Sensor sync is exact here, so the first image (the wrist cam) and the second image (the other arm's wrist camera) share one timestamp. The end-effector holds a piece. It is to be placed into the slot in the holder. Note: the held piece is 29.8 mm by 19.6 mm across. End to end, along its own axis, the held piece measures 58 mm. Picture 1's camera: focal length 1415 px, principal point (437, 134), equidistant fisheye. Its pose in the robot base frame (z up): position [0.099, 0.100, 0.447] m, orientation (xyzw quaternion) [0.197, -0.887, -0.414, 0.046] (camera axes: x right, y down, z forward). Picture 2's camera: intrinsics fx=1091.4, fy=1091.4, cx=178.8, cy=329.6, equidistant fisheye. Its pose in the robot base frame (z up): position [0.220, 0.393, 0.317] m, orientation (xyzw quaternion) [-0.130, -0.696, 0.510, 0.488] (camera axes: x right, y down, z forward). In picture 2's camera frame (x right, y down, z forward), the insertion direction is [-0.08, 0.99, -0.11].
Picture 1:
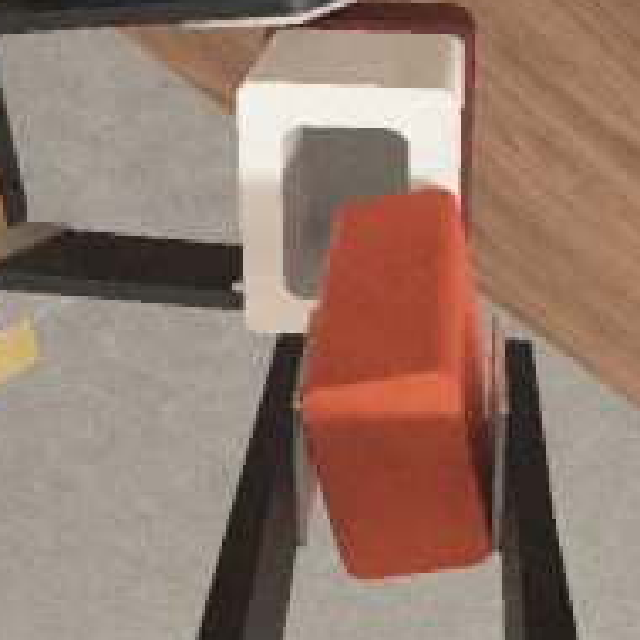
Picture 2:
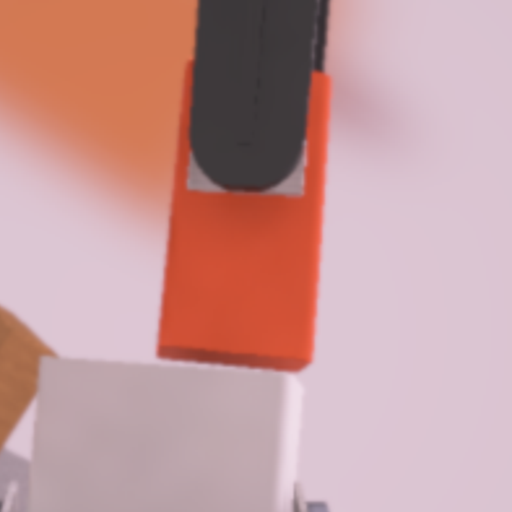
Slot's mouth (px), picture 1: (345, 216)
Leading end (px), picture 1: (411, 277)
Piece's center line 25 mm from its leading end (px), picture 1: (406, 353)
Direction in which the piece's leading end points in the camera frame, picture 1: [0.01, -0.34, 0.94]
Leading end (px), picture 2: (232, 360)
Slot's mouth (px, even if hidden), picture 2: (178, 373)
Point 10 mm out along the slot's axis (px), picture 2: (182, 320)
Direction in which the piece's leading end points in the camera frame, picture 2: [-0.09, 0.98, -0.16]
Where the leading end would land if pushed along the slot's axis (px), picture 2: (230, 381)
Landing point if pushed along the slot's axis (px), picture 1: (413, 267)

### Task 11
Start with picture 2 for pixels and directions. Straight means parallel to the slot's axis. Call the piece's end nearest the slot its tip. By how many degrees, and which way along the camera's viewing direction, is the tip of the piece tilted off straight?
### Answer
3° toward the camera

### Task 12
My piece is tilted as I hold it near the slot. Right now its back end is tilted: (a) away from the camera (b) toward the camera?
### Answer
a

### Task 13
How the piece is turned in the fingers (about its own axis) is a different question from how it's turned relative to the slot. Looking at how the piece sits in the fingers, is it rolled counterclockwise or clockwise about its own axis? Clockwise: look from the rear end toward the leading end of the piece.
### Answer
Counterclockwise

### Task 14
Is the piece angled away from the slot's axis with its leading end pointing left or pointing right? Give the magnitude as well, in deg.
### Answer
1° left

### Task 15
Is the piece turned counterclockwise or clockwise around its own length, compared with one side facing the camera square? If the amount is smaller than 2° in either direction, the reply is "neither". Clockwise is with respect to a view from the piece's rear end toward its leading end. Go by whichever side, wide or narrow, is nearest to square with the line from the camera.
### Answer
Counterclockwise

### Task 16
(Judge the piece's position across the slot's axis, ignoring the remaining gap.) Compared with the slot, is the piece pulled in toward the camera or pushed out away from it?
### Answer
Pushed out

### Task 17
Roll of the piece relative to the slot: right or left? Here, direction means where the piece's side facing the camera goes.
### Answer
Right

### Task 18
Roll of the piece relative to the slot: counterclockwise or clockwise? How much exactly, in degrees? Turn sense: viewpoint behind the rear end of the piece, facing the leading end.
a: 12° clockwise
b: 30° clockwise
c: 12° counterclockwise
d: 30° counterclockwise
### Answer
c
